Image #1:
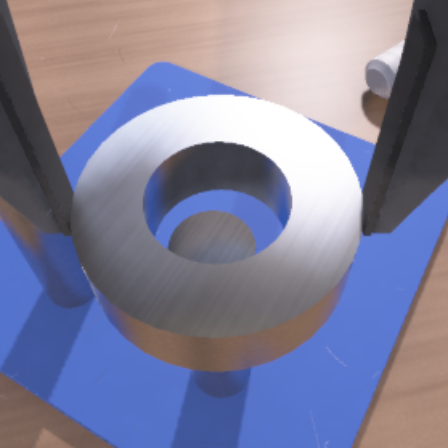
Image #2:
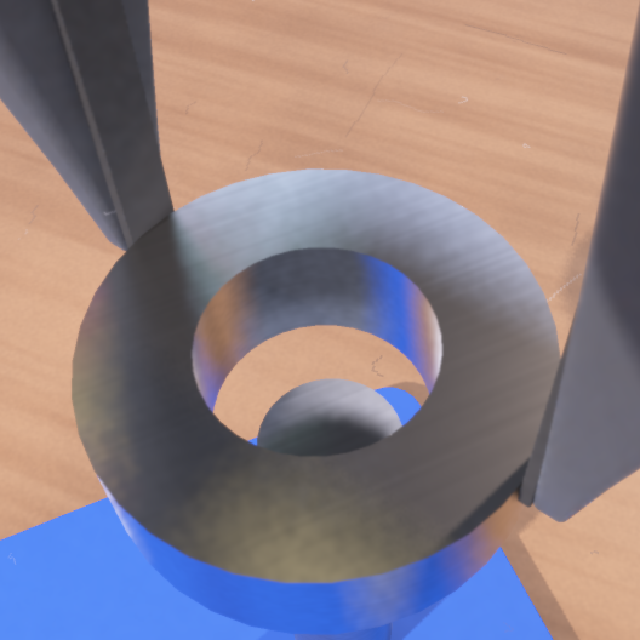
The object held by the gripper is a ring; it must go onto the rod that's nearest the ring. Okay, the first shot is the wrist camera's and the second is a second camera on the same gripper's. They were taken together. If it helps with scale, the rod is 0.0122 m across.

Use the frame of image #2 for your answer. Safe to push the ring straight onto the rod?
Yes. It's lined up and straight, so guide it straight on.
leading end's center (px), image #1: x=220, y=243
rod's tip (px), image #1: x=211, y=246
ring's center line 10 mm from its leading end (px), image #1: x=217, y=201
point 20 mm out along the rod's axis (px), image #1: x=204, y=154
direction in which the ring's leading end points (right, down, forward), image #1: [0.00, 0.60, 0.80]
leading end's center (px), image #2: x=323, y=416
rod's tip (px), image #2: x=330, y=442
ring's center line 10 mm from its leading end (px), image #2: x=317, y=348
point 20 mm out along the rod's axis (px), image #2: x=321, y=298
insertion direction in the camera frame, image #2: [0.00, 0.60, 0.80]
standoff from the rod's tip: 2.1 mm
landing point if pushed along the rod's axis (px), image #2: x=323, y=428
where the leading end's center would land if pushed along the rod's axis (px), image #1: x=220, y=251

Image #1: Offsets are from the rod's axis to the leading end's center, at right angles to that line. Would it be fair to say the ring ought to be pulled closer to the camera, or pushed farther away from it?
pushed

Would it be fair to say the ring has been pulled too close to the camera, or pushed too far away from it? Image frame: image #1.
pulled
